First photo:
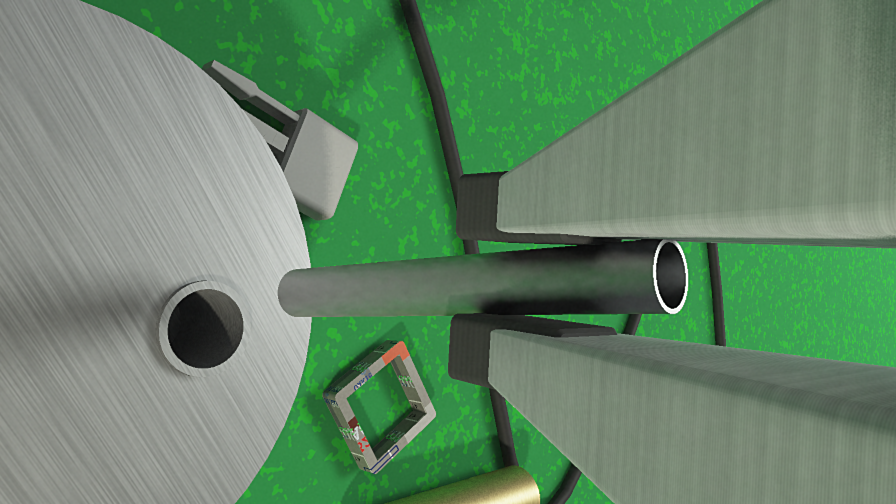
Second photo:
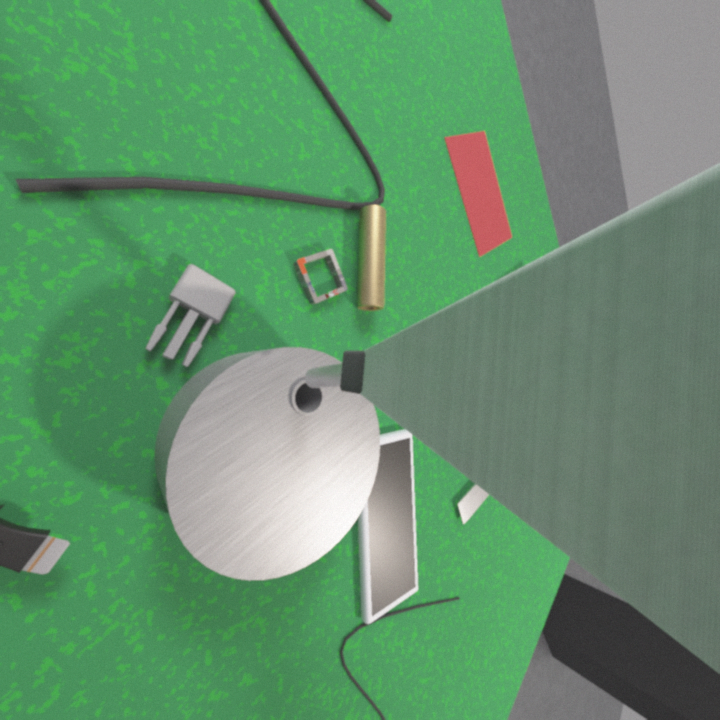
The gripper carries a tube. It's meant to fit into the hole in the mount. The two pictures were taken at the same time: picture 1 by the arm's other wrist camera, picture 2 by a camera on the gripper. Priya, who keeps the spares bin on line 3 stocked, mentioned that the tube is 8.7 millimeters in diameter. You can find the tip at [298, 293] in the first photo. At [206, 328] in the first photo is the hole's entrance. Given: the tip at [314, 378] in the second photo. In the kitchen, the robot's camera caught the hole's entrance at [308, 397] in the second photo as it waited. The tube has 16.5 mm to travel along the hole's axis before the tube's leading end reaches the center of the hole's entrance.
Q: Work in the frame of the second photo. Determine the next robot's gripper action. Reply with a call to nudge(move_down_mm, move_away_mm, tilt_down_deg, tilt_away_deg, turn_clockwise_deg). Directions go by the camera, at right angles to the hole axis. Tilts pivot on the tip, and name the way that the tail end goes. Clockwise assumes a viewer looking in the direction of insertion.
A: nudge(9.0, 7.6, 4, 3, 0)
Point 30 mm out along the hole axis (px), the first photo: [290, 339]
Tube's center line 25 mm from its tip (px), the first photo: [392, 288]
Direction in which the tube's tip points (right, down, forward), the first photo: [-0.74, 0.07, 0.67]
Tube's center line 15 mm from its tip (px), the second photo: [331, 375]
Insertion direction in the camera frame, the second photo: [-0.61, 0.02, 0.79]
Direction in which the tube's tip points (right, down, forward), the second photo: [-0.57, 0.10, 0.81]
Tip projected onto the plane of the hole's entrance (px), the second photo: [297, 377]
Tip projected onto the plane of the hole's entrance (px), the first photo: [253, 291]
